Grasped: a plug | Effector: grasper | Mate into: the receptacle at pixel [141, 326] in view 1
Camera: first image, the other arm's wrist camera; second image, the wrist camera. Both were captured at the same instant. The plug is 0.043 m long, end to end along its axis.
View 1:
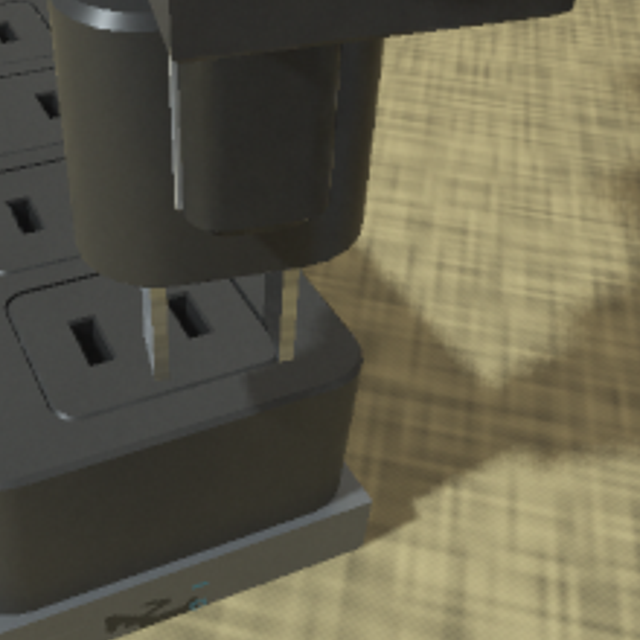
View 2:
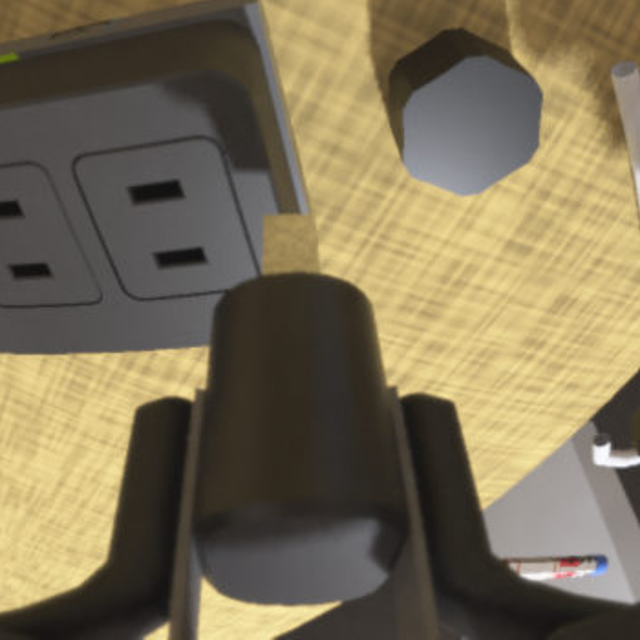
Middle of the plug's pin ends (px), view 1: (217, 351)
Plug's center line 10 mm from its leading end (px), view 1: (218, 278)
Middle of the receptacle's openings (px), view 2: (167, 226)
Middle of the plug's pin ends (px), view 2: (288, 254)
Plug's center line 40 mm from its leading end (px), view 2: (299, 545)
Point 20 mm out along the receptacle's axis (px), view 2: (143, 316)
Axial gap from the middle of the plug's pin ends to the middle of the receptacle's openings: 12.3 mm
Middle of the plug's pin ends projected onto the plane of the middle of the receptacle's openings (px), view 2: (287, 203)
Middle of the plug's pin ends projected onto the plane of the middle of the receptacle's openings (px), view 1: (212, 431)
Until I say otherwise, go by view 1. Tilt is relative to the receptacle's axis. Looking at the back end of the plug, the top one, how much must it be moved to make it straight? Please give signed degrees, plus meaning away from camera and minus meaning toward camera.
+2°
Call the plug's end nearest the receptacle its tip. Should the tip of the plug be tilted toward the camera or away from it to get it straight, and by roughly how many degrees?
Toward the camera, 2°
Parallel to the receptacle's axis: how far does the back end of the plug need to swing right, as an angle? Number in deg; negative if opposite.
3
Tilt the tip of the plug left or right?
Left
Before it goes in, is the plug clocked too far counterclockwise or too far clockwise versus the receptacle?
clockwise
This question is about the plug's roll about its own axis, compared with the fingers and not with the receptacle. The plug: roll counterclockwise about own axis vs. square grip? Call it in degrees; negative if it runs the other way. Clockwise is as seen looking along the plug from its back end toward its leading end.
0
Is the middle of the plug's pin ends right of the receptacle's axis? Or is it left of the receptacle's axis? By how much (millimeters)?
Right, 8.7 mm
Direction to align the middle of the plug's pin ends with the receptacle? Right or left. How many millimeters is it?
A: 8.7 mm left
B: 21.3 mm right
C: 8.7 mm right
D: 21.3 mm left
A
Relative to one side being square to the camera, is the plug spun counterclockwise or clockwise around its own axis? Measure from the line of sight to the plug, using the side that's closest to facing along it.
Counterclockwise
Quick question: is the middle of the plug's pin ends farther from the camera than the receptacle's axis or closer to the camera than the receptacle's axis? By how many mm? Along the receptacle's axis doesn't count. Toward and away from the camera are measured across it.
Closer, 16.6 mm
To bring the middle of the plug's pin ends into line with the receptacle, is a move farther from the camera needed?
Yes
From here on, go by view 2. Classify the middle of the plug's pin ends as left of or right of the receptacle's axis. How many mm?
Right, 17.1 mm
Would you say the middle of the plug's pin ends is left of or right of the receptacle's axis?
Right
